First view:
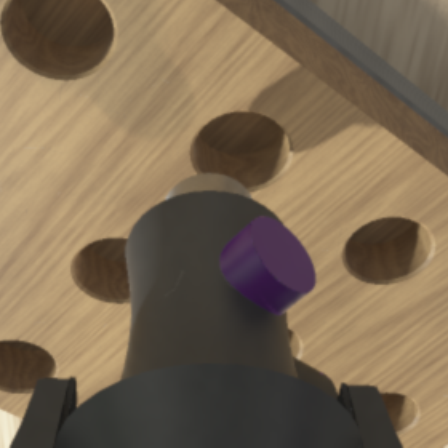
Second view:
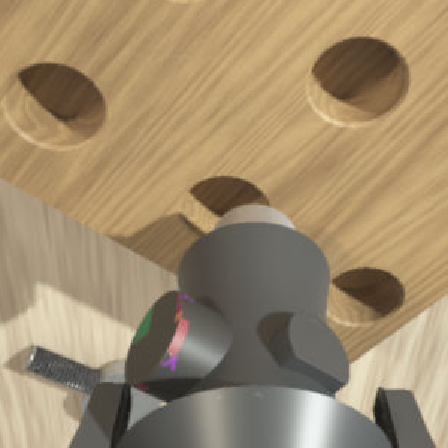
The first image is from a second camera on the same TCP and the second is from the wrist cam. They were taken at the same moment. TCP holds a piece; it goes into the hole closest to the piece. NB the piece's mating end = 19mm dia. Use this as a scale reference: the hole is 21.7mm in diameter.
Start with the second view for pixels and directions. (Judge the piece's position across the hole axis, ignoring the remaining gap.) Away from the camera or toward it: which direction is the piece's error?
Toward the camera.

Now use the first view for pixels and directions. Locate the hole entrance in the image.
(241,153)

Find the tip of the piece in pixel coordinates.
(209,206)

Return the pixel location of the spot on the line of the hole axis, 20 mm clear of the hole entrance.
(246,214)

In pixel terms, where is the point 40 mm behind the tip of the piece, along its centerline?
(209,378)

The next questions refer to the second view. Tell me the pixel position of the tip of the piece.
(253,234)

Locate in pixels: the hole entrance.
(224,213)

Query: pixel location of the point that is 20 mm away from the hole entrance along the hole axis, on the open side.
(220,273)

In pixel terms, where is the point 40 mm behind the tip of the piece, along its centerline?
(253,396)

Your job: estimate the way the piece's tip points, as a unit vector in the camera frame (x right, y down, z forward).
[-0.02, -0.49, 0.87]

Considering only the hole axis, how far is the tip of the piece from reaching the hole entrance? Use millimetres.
12.6 mm

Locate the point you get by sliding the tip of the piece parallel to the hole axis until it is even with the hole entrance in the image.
(253,198)

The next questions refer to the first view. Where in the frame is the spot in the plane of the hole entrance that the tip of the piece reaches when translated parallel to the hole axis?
(208,168)
